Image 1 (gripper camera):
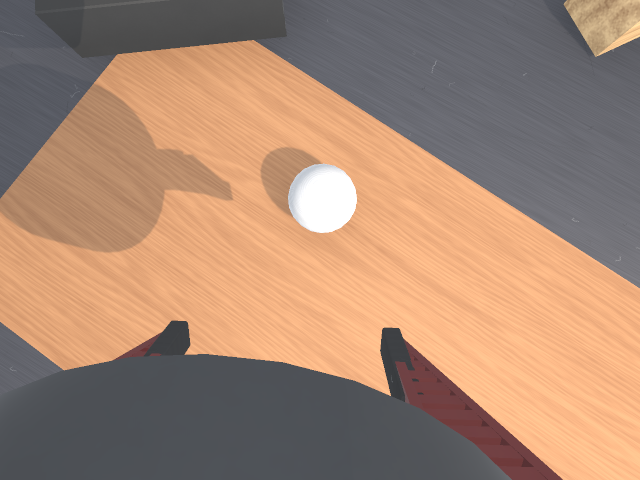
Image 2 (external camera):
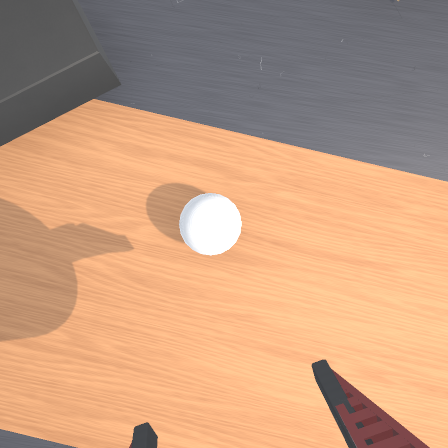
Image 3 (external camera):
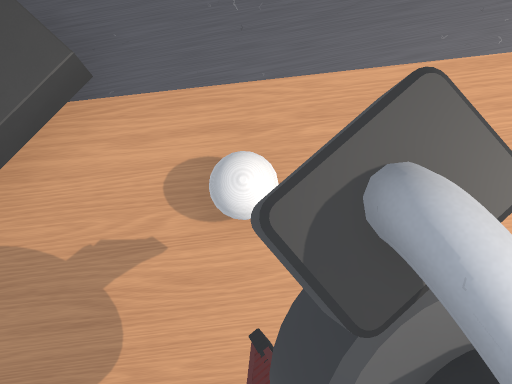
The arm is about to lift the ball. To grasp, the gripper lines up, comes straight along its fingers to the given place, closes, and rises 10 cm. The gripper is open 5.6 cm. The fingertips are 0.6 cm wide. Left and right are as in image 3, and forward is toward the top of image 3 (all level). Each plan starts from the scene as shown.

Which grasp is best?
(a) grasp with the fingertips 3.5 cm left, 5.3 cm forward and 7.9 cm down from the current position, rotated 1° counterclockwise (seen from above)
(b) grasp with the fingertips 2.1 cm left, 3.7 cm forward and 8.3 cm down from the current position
(a)

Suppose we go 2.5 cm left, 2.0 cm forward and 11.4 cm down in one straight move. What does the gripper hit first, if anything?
The table

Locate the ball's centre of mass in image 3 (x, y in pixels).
(243, 185)

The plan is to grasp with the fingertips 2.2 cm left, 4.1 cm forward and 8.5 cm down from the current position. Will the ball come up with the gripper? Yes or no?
No

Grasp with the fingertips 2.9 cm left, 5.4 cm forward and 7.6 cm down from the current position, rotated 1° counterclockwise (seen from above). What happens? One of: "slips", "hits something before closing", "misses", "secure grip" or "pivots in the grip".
secure grip

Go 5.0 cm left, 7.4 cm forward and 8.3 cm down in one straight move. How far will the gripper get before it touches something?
All the way

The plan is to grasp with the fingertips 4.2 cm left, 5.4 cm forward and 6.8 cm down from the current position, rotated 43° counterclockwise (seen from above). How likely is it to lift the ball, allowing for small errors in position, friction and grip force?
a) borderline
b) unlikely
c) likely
b

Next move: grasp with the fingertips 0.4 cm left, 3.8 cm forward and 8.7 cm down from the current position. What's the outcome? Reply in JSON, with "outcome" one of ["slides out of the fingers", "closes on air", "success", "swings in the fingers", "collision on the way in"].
{"outcome": "closes on air"}

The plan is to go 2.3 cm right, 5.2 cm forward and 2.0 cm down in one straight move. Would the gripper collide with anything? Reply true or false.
false
